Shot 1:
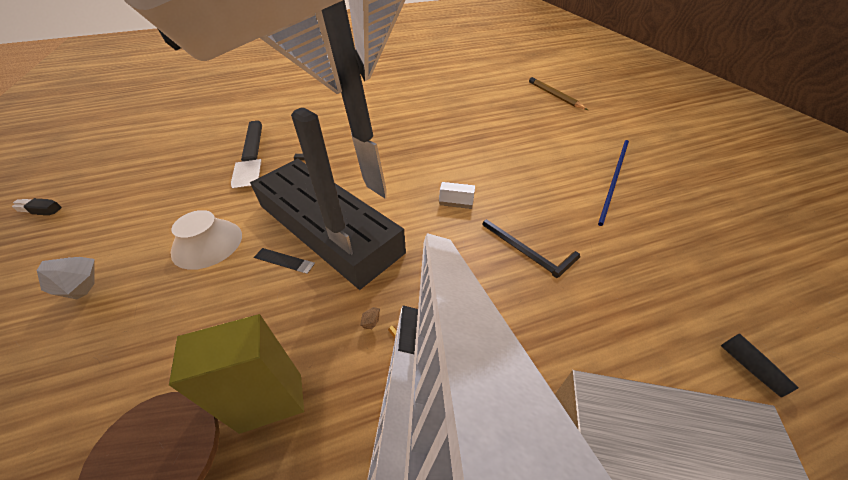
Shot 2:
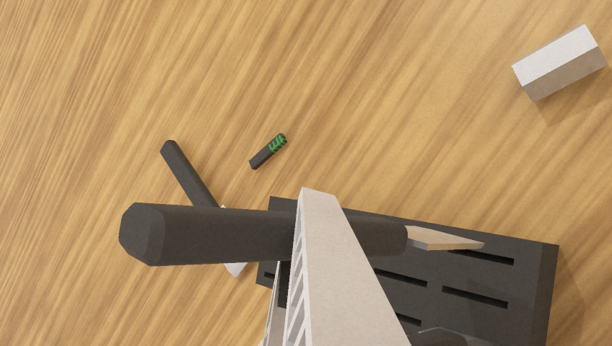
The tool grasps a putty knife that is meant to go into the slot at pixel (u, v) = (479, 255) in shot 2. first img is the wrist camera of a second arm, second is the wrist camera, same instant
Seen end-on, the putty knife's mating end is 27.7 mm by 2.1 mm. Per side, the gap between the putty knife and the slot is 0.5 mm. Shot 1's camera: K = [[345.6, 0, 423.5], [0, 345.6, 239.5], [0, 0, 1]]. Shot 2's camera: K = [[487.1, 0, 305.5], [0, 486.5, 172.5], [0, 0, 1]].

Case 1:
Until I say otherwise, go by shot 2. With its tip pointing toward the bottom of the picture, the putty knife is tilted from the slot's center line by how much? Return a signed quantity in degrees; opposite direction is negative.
-2
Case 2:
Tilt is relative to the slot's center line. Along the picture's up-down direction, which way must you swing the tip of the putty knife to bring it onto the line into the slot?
Downward
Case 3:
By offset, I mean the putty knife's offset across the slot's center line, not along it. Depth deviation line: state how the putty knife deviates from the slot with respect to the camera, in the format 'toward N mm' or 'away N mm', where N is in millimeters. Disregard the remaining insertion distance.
away 0.8 mm
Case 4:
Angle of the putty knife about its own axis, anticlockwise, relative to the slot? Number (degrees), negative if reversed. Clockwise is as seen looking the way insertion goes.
-4
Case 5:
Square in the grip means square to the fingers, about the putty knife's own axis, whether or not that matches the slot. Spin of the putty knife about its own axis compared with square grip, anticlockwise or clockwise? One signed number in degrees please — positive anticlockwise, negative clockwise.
21
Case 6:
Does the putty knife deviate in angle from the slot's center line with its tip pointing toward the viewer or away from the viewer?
toward
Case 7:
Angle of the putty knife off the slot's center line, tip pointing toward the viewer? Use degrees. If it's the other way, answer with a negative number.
4
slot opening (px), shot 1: (375, 221)
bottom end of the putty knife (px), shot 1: (376, 192)
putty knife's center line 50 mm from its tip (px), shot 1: (362, 134)
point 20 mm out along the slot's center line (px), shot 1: (372, 202)
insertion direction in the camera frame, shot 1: [0.01, 0.69, 0.73]
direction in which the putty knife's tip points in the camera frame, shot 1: [0.09, 0.69, 0.72]
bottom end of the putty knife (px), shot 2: (455, 236)
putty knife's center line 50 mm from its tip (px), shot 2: (385, 236)
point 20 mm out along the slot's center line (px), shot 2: (462, 254)
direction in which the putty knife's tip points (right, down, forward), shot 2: [0.68, 0.10, 0.73]
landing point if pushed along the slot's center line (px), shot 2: (477, 238)
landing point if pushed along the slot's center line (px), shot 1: (379, 216)
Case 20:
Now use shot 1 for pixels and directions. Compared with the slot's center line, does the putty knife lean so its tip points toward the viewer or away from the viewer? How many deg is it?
toward, 2°
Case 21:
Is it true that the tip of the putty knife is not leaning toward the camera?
No
